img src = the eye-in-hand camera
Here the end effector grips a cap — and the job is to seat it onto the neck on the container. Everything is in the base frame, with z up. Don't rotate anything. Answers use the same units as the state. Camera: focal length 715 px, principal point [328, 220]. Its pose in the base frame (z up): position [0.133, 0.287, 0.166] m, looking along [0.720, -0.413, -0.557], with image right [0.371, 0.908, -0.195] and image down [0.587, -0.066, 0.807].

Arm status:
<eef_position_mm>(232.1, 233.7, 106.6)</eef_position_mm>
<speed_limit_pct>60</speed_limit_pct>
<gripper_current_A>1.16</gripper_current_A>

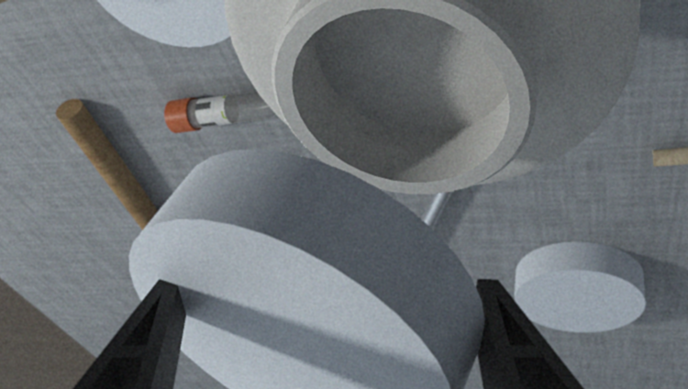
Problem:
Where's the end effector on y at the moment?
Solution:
233.7 mm
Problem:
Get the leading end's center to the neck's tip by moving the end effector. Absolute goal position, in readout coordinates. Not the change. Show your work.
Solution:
Now at (232.1, 233.7, 106.6)
Move by (-4.4, 10.1, -37.7)
x: 232.1 - 4.4 = 227.7
y: 233.7 + 10.1 = 243.8
z: 106.6 - 37.7 = 68.9
So: (227.7, 243.8, 68.9)
